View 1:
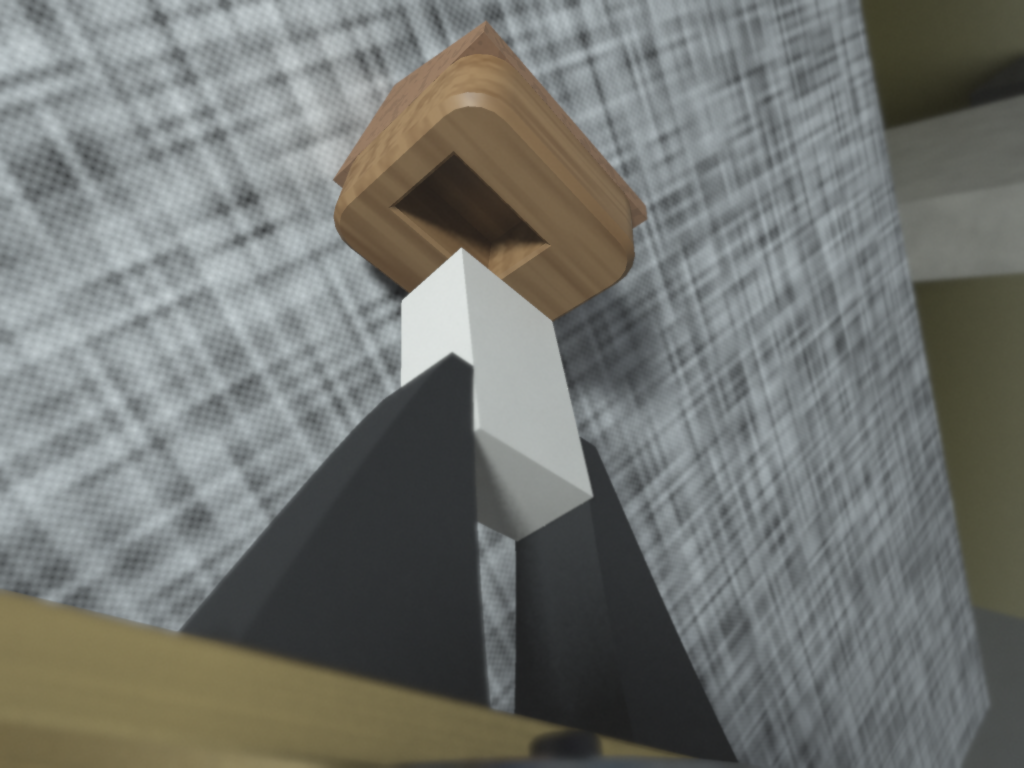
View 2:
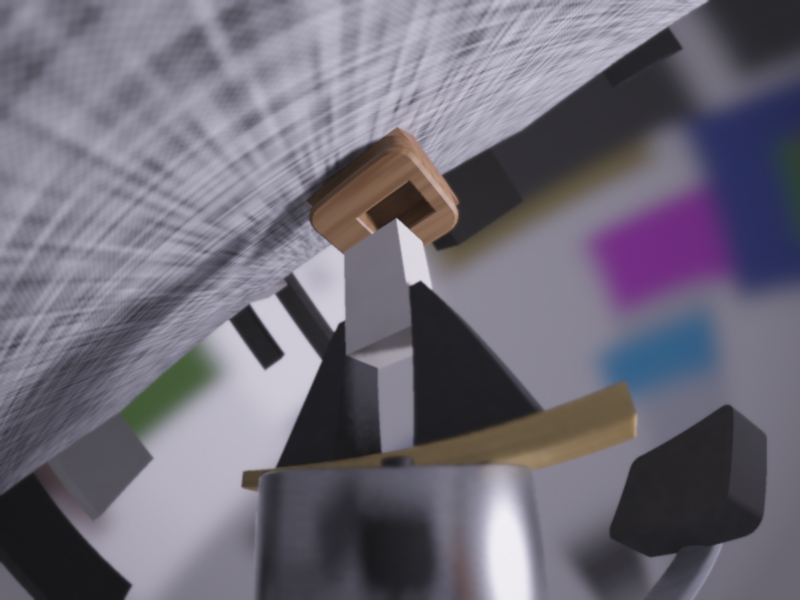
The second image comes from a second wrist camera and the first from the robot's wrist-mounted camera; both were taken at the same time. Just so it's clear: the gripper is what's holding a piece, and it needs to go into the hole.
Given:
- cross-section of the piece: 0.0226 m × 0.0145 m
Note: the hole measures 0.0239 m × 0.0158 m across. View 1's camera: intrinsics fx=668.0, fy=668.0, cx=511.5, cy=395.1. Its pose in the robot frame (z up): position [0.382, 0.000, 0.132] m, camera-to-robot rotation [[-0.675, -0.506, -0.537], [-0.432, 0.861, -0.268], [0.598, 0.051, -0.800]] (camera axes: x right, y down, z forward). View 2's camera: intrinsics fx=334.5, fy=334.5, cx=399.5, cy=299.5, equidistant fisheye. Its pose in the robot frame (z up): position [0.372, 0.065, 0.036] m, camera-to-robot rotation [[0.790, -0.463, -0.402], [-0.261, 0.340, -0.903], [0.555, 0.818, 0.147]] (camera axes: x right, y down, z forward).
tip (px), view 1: [479, 311]
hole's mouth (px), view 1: [471, 227]
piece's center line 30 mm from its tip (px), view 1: [494, 443]
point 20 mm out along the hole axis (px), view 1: [458, 300]
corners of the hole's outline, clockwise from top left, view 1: [393, 208], [453, 156], [545, 245], [485, 286]
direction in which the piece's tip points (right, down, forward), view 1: [-0.11, -0.72, 0.69]
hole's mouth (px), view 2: [396, 214]
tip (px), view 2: [382, 247]
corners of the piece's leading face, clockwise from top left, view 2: [344, 252], [396, 218], [422, 241], [371, 271]
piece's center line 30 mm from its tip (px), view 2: [391, 323]
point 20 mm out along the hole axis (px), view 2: [399, 245]
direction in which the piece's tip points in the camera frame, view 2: [-0.11, -0.82, 0.56]
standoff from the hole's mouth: 17 mm
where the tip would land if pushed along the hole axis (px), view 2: [381, 220]
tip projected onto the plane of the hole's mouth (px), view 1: [487, 250]

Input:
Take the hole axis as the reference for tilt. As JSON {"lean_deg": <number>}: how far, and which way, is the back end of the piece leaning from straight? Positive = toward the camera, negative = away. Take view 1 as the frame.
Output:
{"lean_deg": 5}

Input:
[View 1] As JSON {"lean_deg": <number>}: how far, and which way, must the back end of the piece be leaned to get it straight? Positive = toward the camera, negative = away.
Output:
{"lean_deg": -5}

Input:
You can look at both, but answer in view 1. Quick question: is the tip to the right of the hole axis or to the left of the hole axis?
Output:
right

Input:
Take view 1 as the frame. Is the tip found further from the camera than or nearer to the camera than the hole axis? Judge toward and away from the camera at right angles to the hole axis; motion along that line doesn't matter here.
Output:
further

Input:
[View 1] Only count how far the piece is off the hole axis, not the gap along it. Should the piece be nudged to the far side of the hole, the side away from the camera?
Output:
No

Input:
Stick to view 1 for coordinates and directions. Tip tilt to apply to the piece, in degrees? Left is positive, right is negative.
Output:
-9°

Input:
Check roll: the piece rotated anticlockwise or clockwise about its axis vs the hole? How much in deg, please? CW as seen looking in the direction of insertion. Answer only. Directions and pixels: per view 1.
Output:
0°
